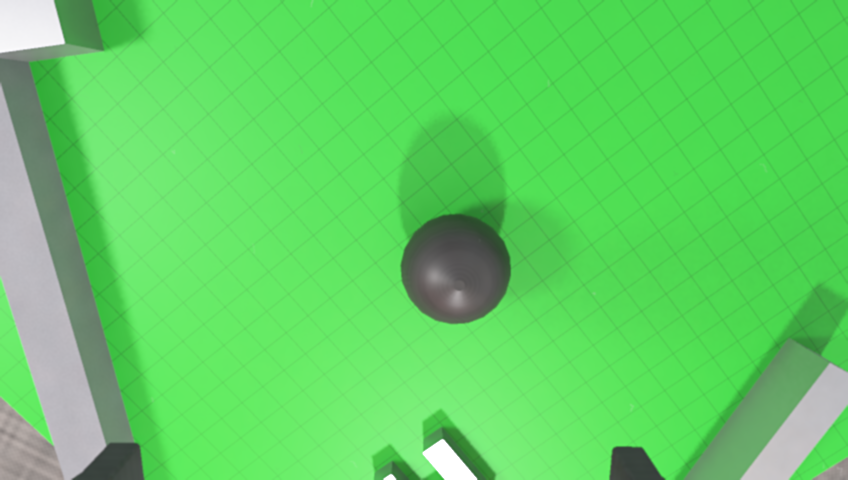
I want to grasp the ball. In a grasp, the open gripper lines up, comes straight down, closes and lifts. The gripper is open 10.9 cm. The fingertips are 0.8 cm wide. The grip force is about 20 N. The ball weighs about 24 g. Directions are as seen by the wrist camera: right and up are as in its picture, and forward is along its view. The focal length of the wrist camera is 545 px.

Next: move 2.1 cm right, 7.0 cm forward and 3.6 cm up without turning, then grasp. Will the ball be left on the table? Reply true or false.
true
